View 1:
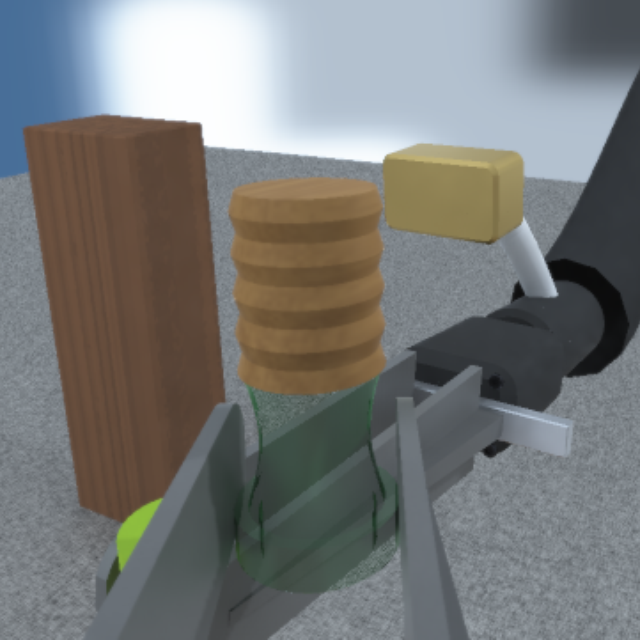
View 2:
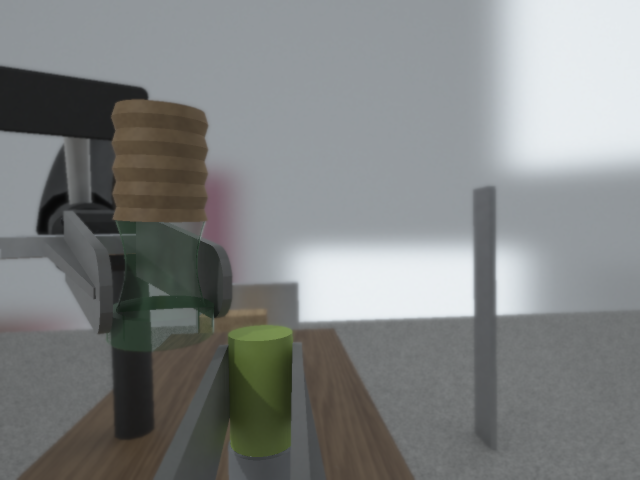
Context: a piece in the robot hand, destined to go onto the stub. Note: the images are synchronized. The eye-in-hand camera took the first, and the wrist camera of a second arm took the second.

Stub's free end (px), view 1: (173, 527)
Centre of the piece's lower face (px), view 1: (319, 538)
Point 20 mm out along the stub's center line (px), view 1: (163, 433)
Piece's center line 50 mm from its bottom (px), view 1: (309, 268)
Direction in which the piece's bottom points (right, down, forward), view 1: [0.01, 0.98, 0.19]
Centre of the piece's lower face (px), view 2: (162, 334)
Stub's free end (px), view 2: (260, 332)
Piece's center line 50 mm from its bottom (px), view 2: (161, 160)
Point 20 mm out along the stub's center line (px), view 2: (259, 269)
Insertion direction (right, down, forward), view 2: [0.01, 1.00, 0.03]
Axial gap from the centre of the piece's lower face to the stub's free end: 2.3 mm
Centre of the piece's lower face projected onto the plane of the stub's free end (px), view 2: (162, 342)
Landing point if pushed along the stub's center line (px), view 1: (320, 549)
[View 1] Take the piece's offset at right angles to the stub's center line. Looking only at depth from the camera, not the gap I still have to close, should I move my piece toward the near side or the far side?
Toward the far side.
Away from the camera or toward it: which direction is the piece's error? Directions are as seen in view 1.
Toward the camera.
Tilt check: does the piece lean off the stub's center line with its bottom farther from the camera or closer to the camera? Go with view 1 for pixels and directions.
Closer
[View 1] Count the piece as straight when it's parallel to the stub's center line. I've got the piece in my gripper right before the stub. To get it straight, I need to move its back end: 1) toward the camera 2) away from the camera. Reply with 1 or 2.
1
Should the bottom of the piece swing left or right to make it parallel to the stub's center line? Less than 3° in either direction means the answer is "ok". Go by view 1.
ok
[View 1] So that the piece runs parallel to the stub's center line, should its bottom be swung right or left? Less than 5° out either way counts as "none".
none
